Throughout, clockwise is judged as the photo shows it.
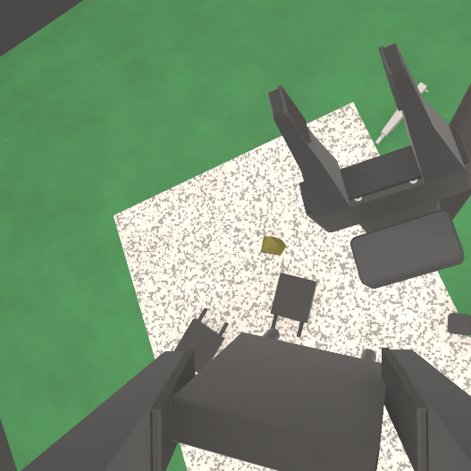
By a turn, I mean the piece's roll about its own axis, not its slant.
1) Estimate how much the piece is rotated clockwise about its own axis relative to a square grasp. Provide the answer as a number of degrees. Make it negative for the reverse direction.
9
